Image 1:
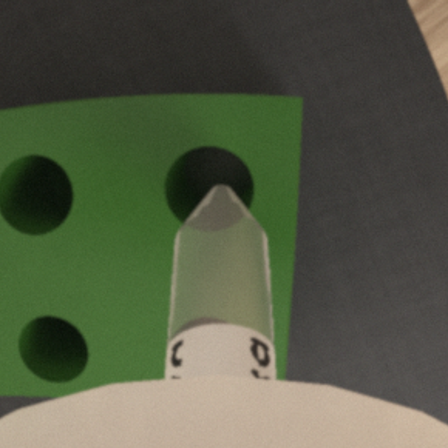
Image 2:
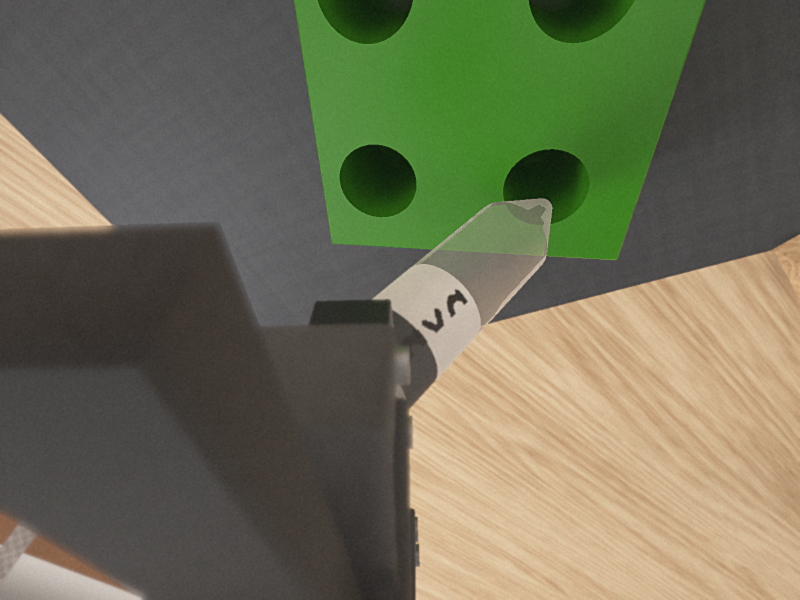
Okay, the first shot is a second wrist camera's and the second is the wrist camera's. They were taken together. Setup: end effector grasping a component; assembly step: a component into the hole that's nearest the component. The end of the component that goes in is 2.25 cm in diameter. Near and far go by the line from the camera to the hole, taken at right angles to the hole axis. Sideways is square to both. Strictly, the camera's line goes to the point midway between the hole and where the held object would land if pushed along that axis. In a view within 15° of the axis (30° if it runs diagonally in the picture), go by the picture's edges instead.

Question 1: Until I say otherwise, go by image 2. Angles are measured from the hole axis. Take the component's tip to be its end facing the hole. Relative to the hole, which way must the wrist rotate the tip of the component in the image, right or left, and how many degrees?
Left, 30.3 degrees
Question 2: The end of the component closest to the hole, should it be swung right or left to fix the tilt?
It should be swung left.
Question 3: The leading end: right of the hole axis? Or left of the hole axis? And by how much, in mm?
1.4 mm left
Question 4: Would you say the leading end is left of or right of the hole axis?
Left
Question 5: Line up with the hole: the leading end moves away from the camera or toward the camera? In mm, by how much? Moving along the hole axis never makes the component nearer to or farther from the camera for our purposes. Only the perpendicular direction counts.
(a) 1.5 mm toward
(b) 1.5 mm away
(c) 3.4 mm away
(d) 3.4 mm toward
d
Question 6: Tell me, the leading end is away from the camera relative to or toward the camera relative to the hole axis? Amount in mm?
3.4 mm away
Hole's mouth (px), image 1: (209, 189)
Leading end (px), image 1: (221, 192)
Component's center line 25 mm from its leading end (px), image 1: (221, 258)
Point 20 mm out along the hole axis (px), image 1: (202, 201)
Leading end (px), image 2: (543, 207)
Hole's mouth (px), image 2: (545, 189)
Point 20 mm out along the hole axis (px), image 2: (551, 223)
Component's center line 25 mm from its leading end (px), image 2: (500, 247)
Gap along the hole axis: 4.2 mm
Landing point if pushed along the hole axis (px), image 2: (542, 200)
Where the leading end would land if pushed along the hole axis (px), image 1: (222, 190)
